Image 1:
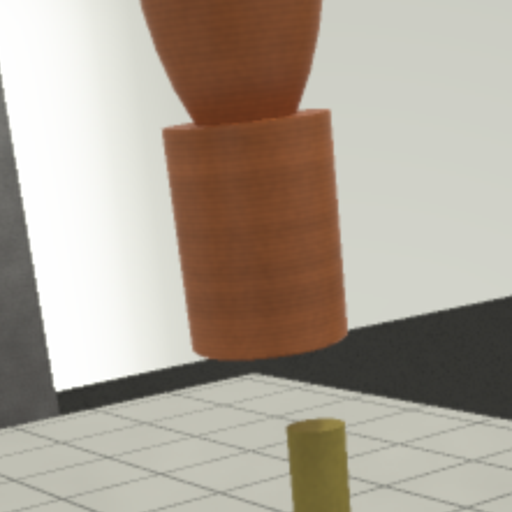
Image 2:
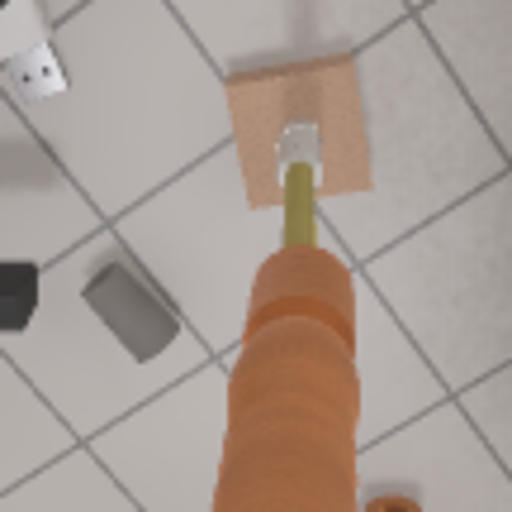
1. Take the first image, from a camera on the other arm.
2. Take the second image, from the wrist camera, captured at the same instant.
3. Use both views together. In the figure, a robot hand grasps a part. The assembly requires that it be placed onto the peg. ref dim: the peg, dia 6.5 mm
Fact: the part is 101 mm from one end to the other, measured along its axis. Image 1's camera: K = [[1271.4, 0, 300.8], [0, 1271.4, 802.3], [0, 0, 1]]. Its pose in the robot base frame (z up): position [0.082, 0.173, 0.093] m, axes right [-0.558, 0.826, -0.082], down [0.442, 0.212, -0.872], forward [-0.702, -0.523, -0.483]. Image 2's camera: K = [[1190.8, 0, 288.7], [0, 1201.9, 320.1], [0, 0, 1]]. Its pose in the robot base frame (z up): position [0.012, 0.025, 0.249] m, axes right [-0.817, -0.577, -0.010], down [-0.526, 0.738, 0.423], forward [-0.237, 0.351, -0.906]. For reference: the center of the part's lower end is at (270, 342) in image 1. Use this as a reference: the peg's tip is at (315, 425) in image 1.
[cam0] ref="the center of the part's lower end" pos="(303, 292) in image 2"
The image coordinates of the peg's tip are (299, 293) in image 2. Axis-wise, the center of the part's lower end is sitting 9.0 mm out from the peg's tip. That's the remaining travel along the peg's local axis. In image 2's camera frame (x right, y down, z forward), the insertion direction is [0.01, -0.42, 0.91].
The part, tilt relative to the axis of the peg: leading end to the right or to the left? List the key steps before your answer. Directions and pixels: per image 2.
Leading end at (303, 292)
50 mm back along its center line: (290, 447)
If it were straight, that would be at (303, 454)
The difference has a component of 13.4 px to the left
At about 7.98 px/mm, that's 13.4 / 7.98 = 1.7 mm
Its tail end leans asin(1.7 / 50) = 2° that way, so its leading end points to the right
Final answer: right
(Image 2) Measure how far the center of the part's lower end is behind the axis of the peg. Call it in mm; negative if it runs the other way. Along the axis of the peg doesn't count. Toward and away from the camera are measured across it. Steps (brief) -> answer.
Image 2: leading end at (303, 292), peg at (299, 293)
Image 1: leading end at (270, 342), peg at (315, 425)
Let g be the gap along the axis, d the offset away from image 2's camera, and s the offset to the right in image 2
s ≈ 0.6 mm
In image 2 it looks -0.2 mm out along the axis: 0.4 g + 0.92 d = -0.2
In image 1 it looks 8.9 mm out along the axis: 0.98 g + 0.22 s = 8.9
Solving: g = 8.9 mm, d = -4.1 mm
Final answer: -4.1
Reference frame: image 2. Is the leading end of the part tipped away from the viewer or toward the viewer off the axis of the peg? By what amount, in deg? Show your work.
Leading end at (303, 292)
50 mm back along its center line: (290, 447)
If it were straight, that would be at (303, 454)
The difference has a component of 6.9 px toward the viewer
At about 6.93 px/mm, that's 6.9 / 6.93 = 1.0 mm
Its tail end leans asin(1.0 / 50) = 1° that way, so its leading end points away from the viewer
Final answer: away, 1°
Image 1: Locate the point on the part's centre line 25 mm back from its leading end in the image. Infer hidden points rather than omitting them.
(241, 76)
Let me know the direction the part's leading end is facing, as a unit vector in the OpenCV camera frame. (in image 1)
[0.10, 0.85, 0.51]
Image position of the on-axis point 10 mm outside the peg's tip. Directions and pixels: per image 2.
(299, 318)
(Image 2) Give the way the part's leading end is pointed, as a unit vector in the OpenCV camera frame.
[0.04, -0.40, 0.91]
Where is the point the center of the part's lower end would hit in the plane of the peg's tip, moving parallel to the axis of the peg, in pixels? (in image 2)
(303, 271)
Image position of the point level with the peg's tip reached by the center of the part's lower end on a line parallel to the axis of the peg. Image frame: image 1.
(277, 427)
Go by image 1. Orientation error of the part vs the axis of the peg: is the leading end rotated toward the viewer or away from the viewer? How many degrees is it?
away, 2°
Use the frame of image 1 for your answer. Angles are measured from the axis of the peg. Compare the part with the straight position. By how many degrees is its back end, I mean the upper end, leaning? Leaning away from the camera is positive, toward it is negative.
-2°
